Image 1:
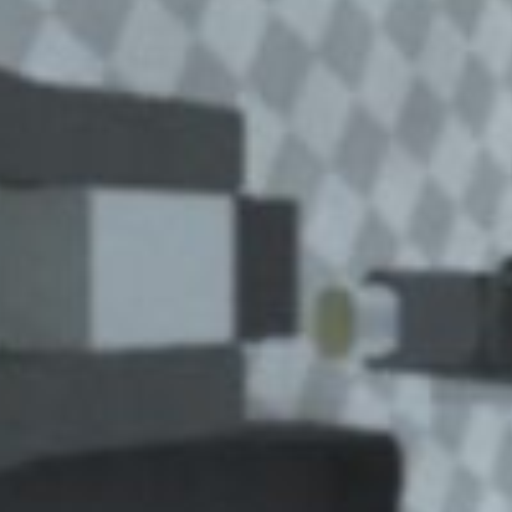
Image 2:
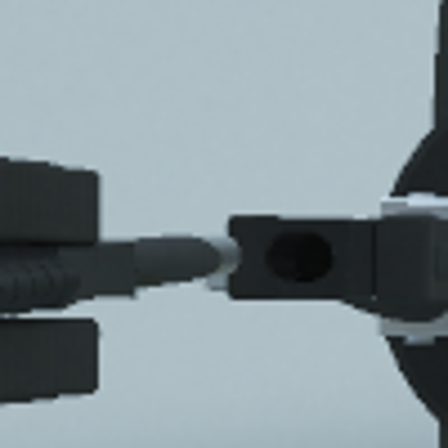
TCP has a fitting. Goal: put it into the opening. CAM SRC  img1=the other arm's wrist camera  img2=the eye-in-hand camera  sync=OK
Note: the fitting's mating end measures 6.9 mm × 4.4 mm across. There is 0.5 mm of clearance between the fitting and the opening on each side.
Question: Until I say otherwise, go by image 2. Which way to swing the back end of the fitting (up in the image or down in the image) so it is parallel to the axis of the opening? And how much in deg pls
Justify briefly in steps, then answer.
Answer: Tip at [212, 254]
30 mm back along its center line: [57, 273]
If it were straight, that would be at [56, 246]
The difference has a component of 26.7 px down in the image
At about 10.98 px/mm, that's 26.7 / 10.98 = 2.4 mm
Its back end leans asin(2.4 / 30) = 5° that way, so its tip points up in the image
Final answer: Up, 5°

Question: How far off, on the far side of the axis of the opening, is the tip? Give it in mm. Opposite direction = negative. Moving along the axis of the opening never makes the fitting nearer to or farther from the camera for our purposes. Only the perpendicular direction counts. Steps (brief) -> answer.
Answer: Image 2: tip at [212, 254], opening at [299, 257]
Image 1: tip at [335, 322], opening at [251, 269]
Let g be the gap along the axis, d the offset away from image 2's camera, and s the offset downward in image 2
s ≈ 0.2 mm
In image 2 it looks 9.2 mm out along the axis: 0.41 g + 0.91 d = 9.2
In image 1 it looks 7.0 mm out along the axis: 0.6 g + 0.03 d - 0.8 s = 7.0
Solving: g = 11.7 mm, d = 4.8 mm
Final answer: +4.8

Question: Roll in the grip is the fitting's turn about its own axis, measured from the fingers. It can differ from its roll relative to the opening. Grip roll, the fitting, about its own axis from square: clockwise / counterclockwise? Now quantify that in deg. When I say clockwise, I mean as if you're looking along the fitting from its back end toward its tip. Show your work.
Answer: Across its tip, its midline runs from [211, 234] to [213, 274]
Square in the fingers, that would run from [211, 234] to [213, 274]
So it's rolled about 0°
Final answer: 0°

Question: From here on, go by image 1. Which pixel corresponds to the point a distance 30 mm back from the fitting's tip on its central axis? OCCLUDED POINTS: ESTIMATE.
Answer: [486, 315]

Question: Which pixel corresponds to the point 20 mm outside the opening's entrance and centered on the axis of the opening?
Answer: [388, 269]

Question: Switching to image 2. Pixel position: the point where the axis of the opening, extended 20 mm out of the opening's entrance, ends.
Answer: [217, 253]

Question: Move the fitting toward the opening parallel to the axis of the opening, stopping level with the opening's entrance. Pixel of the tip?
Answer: [260, 257]

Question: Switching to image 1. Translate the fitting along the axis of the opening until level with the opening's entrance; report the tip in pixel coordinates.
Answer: [252, 326]
